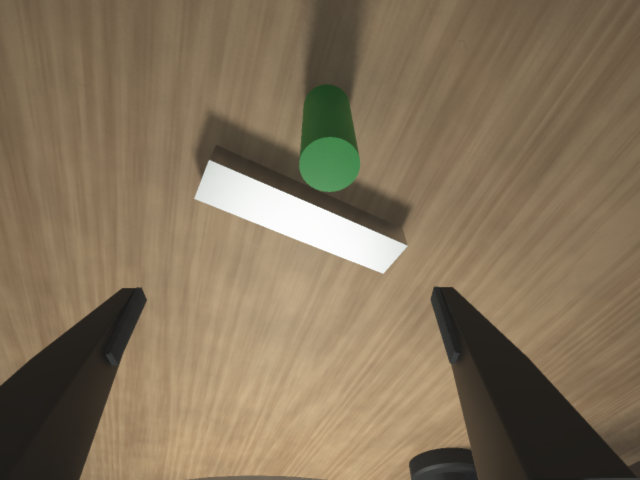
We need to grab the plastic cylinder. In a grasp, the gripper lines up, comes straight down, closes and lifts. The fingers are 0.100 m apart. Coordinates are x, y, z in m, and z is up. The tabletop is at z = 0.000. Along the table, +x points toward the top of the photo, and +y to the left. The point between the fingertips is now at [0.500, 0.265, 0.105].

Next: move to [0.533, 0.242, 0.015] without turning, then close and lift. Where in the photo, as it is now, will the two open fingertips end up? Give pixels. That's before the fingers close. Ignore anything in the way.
[240, 106] and [449, 106]

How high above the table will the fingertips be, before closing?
0.015 m

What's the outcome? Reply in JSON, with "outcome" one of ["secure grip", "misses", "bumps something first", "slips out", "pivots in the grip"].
{"outcome": "secure grip"}

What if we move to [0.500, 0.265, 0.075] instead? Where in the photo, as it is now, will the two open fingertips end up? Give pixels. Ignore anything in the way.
[172, 237] and [416, 237]

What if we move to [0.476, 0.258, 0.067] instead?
[203, 268] and [418, 268]

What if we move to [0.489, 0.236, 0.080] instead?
[244, 266] and [483, 265]

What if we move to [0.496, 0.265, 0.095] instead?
[157, 281] and [423, 280]

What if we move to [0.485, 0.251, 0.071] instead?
[214, 259] and [440, 259]

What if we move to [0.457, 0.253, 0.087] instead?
[213, 328] and [430, 328]

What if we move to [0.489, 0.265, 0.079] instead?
[174, 266] and [412, 265]
